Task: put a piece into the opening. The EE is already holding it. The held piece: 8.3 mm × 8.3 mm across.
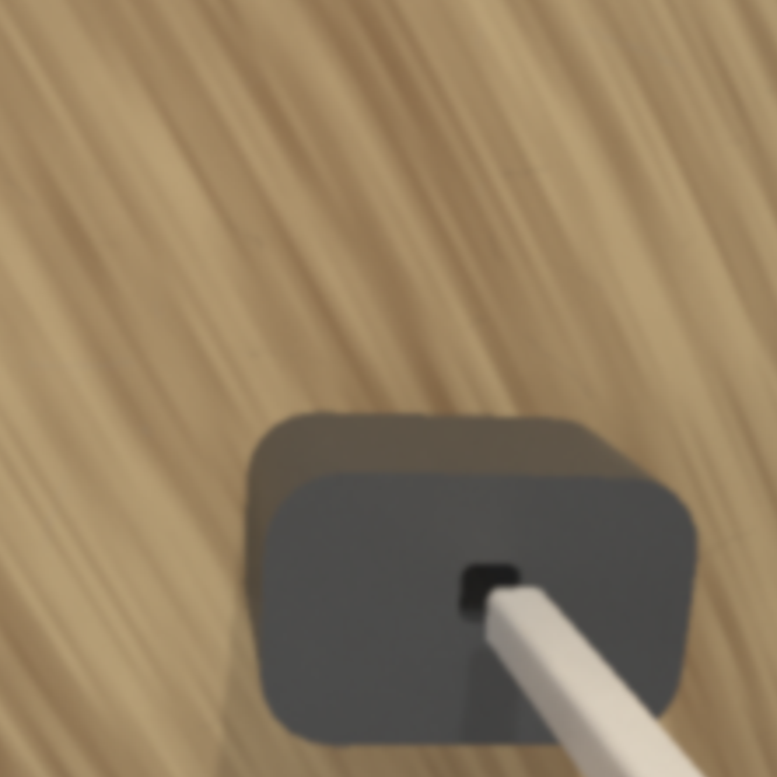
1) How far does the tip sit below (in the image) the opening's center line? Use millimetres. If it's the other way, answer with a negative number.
+1.2

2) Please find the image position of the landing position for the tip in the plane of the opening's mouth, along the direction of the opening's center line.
(504, 601)

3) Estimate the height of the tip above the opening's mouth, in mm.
6.6 mm

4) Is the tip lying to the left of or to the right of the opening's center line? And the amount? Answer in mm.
Right, 2.4 mm

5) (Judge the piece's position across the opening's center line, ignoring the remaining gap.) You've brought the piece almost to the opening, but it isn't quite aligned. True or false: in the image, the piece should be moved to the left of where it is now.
True

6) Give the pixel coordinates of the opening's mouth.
(489, 593)

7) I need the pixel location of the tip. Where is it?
(515, 616)

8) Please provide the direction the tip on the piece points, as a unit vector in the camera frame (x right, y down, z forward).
[-0.05, -0.34, 0.94]

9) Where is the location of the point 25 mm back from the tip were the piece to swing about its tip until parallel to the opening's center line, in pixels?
(560, 683)

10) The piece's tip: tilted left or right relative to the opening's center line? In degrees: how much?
Left, 2.9°

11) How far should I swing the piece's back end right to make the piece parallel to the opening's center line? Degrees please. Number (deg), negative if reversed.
-2.9
